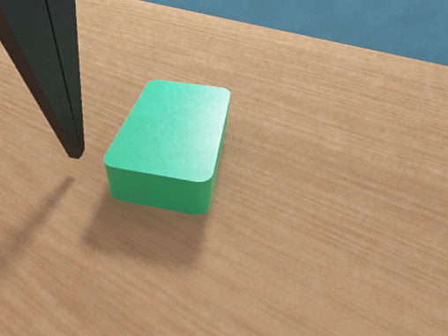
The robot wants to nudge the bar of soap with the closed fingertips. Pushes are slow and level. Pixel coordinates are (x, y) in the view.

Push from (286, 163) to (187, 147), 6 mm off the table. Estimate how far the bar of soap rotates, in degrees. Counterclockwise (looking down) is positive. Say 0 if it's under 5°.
0
